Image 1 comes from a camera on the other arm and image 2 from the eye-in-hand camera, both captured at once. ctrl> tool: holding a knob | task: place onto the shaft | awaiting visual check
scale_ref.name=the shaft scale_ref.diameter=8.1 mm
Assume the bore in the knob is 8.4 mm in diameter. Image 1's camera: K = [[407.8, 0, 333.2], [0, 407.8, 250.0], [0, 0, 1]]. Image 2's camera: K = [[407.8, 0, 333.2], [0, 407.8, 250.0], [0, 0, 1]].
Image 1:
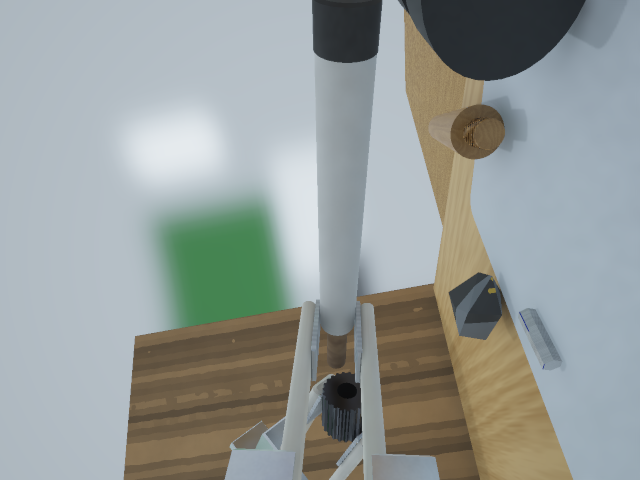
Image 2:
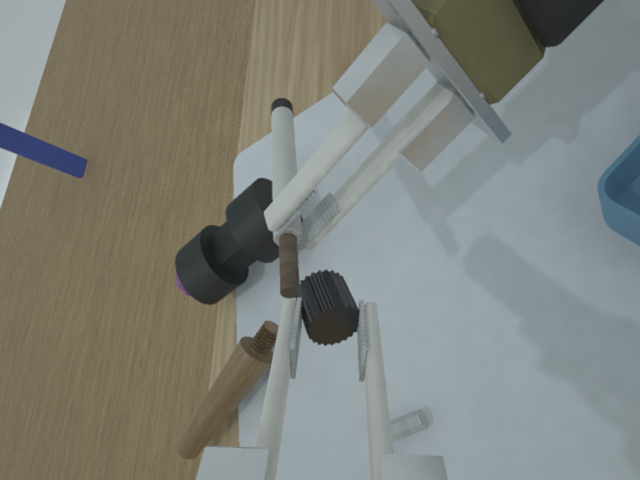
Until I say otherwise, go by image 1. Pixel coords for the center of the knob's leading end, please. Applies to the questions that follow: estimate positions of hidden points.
(347, 390)

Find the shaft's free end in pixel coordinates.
(336, 360)

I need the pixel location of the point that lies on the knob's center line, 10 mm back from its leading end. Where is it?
(346, 406)

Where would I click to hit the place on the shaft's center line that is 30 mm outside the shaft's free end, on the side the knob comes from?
(335, 390)

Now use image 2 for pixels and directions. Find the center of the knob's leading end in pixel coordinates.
(320, 289)

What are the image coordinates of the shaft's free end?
(290, 293)

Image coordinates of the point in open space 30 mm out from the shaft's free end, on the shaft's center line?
(293, 362)

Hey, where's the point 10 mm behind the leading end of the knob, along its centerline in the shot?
(327, 307)

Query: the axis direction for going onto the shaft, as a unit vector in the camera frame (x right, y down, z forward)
[-0.10, -0.77, 0.63]

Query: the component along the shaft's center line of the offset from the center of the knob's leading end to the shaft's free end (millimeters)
3.0

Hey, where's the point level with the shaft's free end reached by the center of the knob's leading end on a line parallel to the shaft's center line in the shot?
(319, 283)

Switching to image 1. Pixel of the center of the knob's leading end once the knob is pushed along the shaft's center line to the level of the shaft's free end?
(347, 387)

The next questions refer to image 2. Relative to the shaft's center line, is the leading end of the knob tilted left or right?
Left

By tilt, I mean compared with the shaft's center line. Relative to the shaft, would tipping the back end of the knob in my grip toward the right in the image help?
No

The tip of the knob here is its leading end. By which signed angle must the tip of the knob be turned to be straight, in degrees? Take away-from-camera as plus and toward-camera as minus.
-12.1°

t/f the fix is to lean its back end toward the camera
false

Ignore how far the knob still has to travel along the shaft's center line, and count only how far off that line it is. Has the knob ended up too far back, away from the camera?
No

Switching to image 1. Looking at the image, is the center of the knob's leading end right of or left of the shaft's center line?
Right

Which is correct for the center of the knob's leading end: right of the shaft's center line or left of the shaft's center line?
Right

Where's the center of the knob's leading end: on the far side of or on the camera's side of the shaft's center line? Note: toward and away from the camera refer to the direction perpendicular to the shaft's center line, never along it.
Camera's side

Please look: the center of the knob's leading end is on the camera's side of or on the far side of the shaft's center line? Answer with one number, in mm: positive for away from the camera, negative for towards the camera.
-11.9
